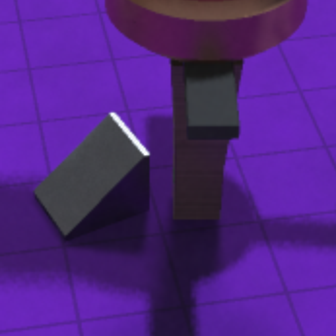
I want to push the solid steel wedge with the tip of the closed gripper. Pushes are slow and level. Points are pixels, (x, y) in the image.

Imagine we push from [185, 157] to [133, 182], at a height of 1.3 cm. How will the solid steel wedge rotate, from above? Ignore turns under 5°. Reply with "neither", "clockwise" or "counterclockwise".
clockwise
